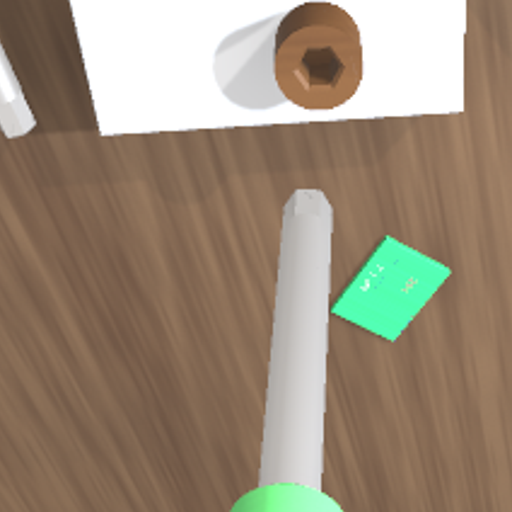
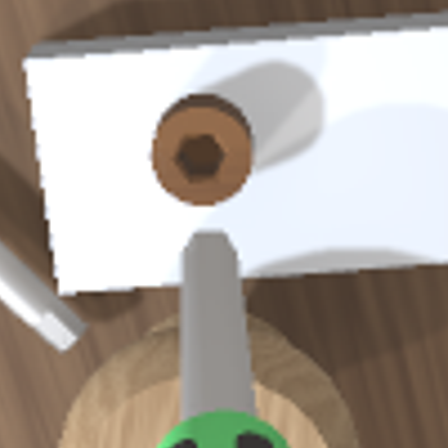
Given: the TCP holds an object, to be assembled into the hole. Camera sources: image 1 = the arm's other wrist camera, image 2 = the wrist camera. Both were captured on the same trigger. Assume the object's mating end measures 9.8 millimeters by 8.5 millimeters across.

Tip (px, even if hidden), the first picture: (308,206)
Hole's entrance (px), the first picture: (318,69)
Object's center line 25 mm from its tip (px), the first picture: (303,281)
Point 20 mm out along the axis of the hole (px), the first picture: (320,111)
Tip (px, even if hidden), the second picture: (209,252)
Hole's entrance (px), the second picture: (201,157)
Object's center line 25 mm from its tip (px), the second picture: (212,302)
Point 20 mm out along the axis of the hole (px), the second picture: (198,184)
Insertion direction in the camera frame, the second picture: [-0.04, -0.40, 0.91]
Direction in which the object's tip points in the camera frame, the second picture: [-0.09, -0.40, 0.91]
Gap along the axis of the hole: 59.3 mm
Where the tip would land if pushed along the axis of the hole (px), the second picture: (216,160)
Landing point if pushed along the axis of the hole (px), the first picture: (306,66)
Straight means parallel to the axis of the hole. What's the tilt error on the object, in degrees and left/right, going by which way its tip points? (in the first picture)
3° right
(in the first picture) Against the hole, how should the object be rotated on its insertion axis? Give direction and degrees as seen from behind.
Anticlockwise 6°
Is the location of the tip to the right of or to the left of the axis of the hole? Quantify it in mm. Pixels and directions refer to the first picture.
Left, 3.0 mm
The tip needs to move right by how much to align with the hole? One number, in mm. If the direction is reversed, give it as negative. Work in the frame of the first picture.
3.0
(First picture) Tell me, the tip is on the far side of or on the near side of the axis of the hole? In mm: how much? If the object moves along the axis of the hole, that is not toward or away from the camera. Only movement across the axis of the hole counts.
Near side, 0.9 mm
